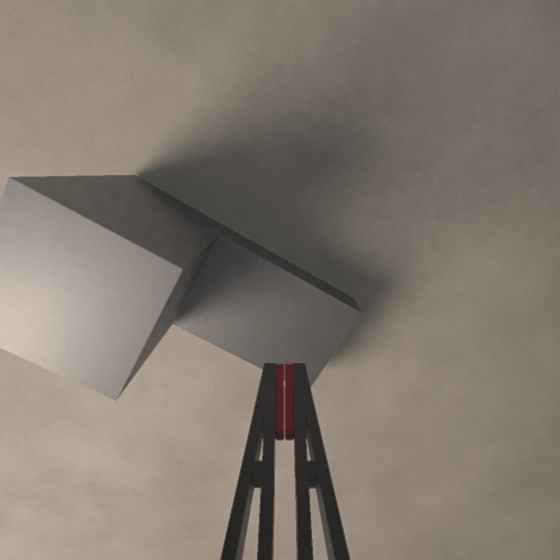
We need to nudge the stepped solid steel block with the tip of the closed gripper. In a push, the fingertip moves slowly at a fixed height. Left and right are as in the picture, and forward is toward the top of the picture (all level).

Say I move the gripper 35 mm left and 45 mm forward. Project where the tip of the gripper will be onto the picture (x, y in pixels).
[148, 211]

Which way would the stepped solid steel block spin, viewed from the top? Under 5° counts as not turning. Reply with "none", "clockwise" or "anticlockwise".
anticlockwise
